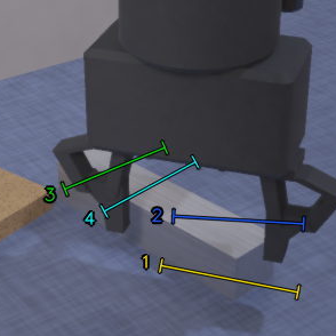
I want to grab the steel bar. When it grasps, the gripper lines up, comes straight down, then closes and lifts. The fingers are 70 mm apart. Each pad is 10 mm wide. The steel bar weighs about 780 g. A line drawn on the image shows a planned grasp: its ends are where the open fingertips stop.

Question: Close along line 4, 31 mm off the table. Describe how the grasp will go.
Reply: The fingers miss it, and close on air.
